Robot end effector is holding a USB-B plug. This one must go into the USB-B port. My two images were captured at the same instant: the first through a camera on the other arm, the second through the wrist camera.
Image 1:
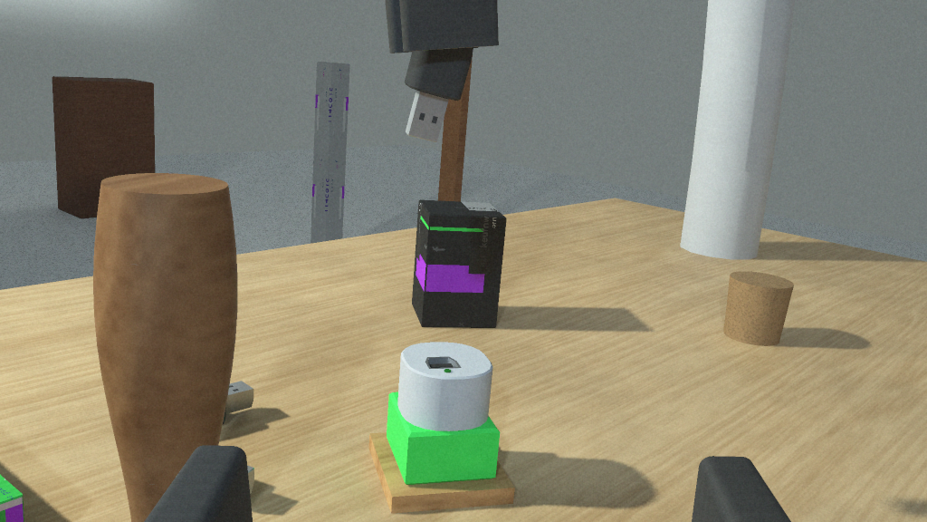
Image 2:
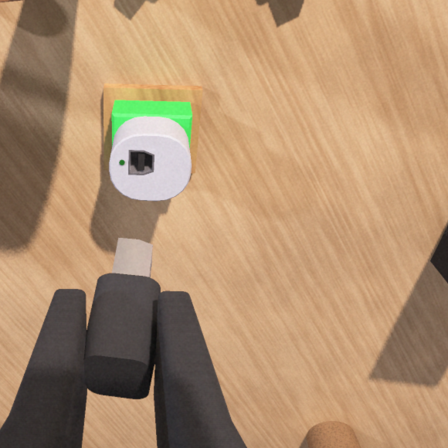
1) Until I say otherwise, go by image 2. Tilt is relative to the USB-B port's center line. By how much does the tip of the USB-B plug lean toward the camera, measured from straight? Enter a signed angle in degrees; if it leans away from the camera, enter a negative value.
11°
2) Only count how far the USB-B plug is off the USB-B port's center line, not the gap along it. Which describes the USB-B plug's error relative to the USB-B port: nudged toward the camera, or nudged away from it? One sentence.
It's nudged toward the camera.
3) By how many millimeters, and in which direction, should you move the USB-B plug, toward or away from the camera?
11.0 mm away from the camera
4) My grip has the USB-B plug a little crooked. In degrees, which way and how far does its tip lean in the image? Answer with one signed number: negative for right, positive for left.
-4°
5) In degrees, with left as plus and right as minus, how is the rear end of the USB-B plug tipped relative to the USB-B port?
+4°
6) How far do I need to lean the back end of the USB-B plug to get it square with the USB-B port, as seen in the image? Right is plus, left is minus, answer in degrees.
4°
